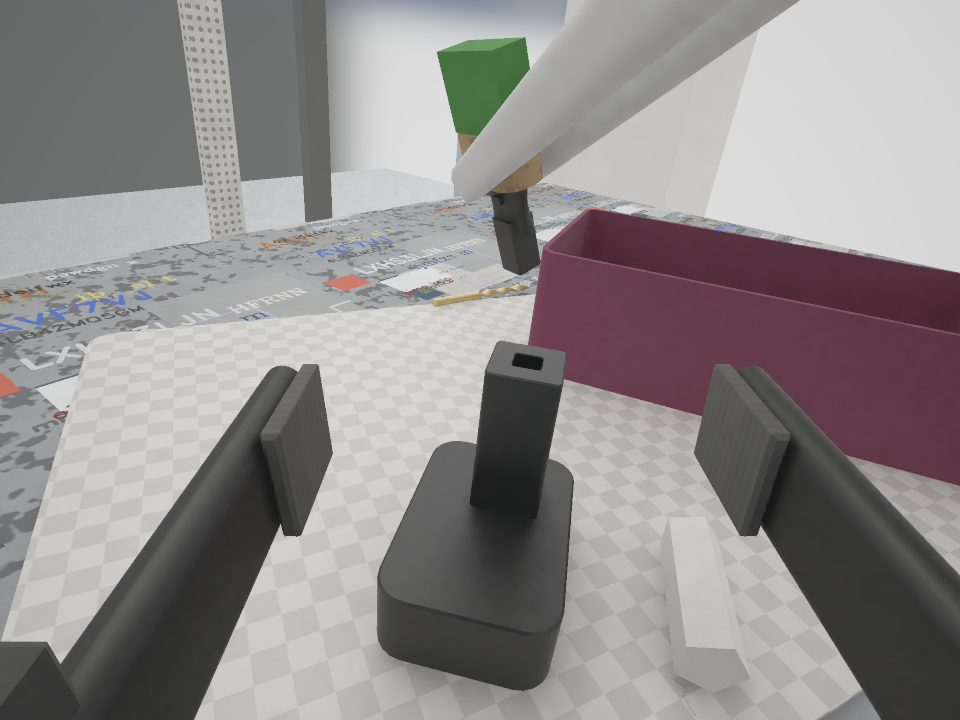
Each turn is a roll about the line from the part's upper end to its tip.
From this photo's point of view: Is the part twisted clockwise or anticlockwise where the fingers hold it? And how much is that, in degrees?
Clockwise, 26°
